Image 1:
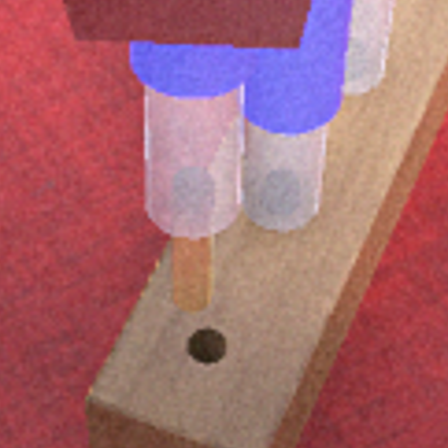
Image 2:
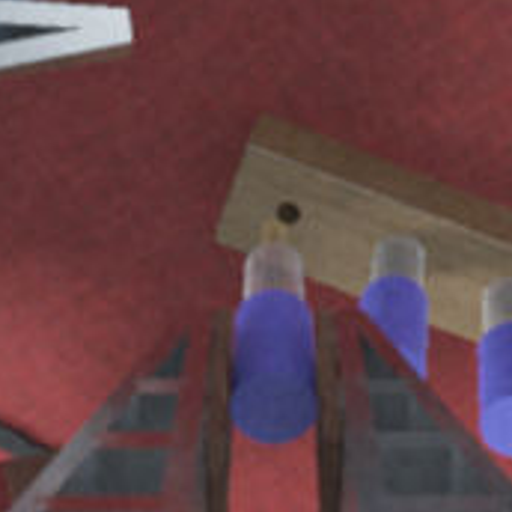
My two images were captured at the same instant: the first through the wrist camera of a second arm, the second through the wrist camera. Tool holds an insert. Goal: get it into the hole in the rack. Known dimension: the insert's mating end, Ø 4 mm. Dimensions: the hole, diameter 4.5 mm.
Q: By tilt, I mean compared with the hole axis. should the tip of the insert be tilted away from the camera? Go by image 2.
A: no
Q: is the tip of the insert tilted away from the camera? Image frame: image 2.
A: yes
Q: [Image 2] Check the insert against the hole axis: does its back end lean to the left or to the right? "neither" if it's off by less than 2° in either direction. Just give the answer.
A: right
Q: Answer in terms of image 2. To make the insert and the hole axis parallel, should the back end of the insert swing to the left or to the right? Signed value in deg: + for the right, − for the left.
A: -7
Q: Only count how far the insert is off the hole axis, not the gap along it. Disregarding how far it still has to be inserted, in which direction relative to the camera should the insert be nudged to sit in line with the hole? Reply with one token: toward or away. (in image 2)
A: away
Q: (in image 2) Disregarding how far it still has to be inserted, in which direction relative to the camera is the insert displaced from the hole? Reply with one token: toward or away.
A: toward
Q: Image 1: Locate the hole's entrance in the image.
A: [207, 346]
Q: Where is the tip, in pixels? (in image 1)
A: [192, 298]
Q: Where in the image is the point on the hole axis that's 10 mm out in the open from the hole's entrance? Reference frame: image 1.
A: [208, 294]
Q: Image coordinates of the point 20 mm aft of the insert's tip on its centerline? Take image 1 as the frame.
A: [193, 154]
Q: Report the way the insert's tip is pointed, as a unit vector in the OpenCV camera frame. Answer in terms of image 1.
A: [0.00, 0.61, 0.79]
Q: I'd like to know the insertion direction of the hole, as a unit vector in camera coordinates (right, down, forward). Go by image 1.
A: [0.00, 0.50, 0.87]
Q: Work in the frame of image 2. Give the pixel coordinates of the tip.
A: [273, 230]
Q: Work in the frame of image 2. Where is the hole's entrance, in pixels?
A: [288, 213]
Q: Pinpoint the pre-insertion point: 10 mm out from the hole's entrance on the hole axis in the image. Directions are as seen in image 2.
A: [280, 237]
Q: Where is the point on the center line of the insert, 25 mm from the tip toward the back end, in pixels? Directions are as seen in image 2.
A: [273, 301]
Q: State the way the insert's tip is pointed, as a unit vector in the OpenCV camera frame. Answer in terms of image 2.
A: [0.00, -0.54, 0.84]
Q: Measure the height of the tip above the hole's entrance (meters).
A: 0.0108
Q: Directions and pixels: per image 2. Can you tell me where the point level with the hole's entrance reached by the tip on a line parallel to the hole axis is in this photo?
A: [282, 205]
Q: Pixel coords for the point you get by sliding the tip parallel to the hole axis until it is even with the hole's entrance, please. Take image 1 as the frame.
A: [192, 353]
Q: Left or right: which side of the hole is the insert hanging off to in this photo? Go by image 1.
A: left
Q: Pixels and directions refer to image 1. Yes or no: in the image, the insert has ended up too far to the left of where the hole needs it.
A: Yes
